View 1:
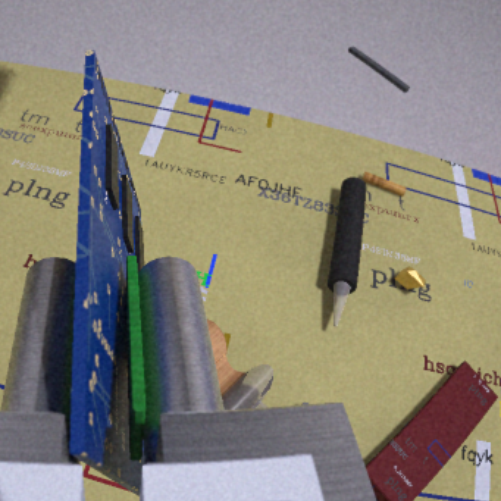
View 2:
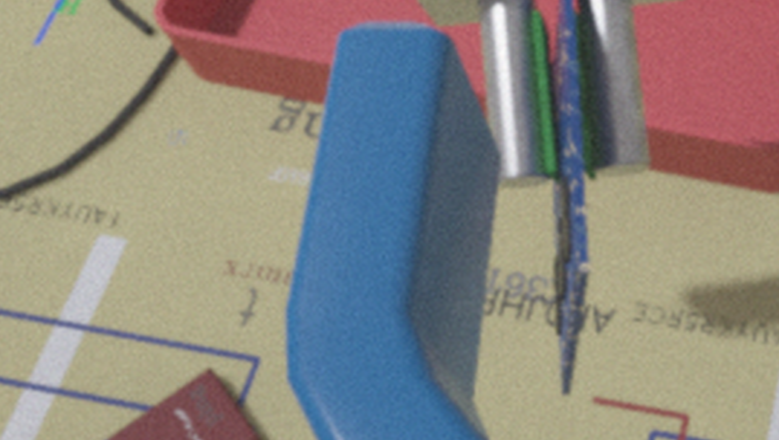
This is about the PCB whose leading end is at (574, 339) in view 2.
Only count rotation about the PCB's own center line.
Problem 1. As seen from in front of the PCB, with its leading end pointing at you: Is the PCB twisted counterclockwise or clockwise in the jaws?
clockwise
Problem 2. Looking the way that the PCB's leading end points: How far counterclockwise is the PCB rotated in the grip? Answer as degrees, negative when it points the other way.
12
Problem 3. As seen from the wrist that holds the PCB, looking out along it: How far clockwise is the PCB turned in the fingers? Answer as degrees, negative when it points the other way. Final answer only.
-12
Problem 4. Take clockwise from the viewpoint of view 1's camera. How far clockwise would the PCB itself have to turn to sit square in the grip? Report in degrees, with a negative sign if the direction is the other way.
12
